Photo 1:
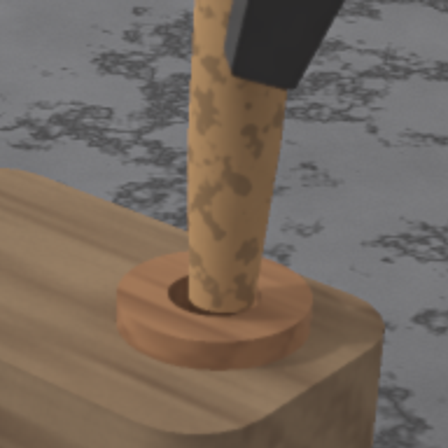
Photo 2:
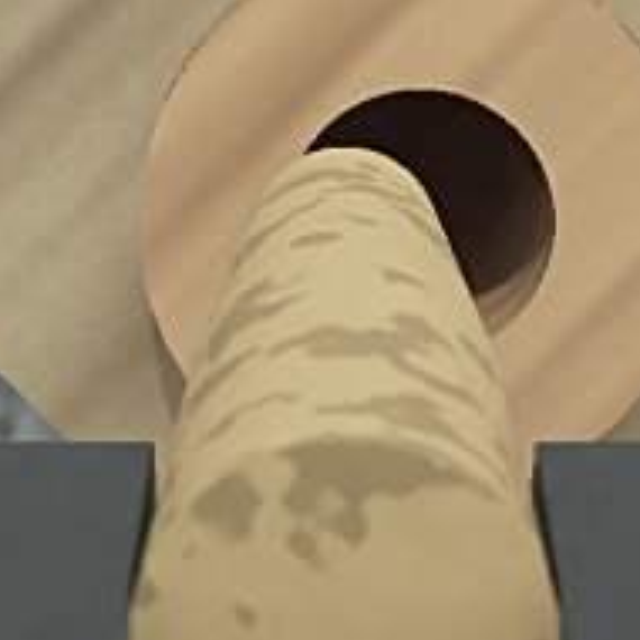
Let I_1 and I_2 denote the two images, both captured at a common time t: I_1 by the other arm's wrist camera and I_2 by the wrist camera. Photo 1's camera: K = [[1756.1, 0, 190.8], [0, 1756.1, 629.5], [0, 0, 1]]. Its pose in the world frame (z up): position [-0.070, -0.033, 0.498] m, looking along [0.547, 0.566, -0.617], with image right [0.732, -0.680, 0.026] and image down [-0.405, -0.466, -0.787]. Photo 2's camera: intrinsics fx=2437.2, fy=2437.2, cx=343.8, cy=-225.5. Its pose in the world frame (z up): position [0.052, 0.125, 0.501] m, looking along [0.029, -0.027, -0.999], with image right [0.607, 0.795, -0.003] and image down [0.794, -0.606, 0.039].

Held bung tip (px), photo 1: [221, 297]
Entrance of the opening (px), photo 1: [214, 293]
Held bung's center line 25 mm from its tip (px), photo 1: [237, 103]
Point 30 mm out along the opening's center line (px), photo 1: [223, 62]
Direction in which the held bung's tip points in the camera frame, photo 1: [-0.06, 0.79, 0.61]
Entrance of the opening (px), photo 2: [419, 223]
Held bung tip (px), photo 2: [344, 241]
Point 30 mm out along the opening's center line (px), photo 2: [445, 431]
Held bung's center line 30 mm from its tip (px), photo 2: [344, 495]
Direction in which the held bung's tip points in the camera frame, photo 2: [0.00, -0.08, 1.00]
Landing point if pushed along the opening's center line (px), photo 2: [344, 234]
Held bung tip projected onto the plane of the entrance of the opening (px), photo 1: [221, 306]
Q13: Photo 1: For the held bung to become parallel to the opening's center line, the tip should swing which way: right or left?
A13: Right
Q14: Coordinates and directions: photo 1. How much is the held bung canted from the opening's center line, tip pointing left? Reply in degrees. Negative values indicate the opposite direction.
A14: 2
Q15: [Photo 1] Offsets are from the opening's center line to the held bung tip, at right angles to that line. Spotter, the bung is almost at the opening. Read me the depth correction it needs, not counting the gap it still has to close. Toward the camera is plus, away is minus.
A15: -3.3 mm
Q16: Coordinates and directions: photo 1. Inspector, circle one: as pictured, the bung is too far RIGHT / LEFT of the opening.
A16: Right
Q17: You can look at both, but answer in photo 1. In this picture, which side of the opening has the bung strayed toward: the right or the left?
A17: It has strayed toward the right.
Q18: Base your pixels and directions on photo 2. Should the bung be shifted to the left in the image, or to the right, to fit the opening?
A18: It should be shifted to the right.
